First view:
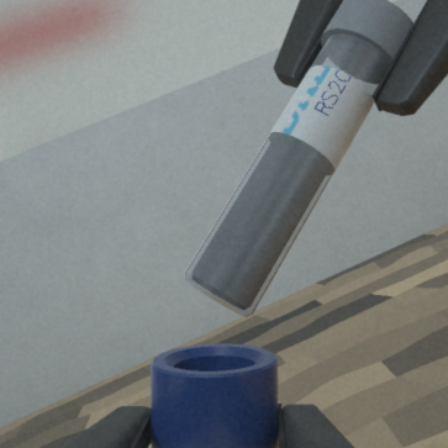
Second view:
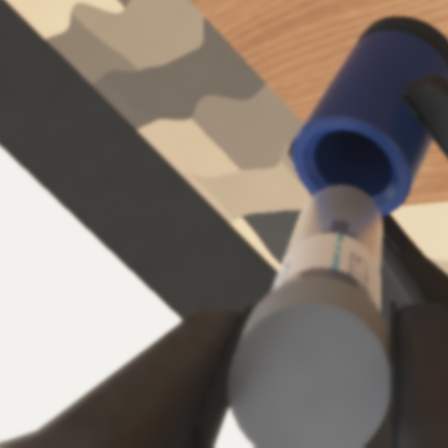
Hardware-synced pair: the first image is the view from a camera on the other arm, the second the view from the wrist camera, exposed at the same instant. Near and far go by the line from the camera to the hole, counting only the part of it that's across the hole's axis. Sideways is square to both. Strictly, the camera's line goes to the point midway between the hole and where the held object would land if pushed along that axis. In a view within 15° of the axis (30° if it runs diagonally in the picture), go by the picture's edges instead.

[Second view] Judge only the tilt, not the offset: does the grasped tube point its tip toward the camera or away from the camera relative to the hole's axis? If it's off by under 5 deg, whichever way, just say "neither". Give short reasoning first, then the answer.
If it were straight, the grasped tube would be seen about 48° from end-on
It's seen about 15° from end-on
Its tail end leans 48 - 15 = 33° toward the camera, so its tip points away from the camera
So: away
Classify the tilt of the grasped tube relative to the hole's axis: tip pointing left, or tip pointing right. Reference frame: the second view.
left
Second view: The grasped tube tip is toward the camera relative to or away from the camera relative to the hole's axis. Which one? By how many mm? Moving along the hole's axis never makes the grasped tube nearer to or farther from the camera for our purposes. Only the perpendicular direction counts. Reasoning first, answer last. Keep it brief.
The second view: tip at (340, 225), hole at (349, 169)
The first view: tip at (215, 298), hole at (214, 357)
Let g be the gap along the axis, d the offset away from the second view's camera, and s the offset to the right in the second view
s ≈ 2.9 mm
In the second view it looks 8.1 mm out along the axis: 0.71 g + 0.71 d - 0.01 s = 8.1
In the first view it looks 9.2 mm out along the axis: 0.97 g - 0.11 d - 0.21 s = 9.2
Solving: g = 10.2 mm, d = 1.2 mm
So: away, 1.2 mm
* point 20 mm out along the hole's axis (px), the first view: (213, 236)
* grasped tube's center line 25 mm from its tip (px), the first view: (291, 171)
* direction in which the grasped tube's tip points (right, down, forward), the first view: [-0.50, 0.83, -0.25]
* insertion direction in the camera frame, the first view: [0.01, 1.00, -0.03]
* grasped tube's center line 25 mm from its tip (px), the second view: (330, 276)
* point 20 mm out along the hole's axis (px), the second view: (302, 257)
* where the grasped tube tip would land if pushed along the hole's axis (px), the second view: (362, 182)
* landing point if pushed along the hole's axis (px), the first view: (216, 362)
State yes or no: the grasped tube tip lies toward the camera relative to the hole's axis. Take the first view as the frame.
yes
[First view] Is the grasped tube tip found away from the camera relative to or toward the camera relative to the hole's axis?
toward
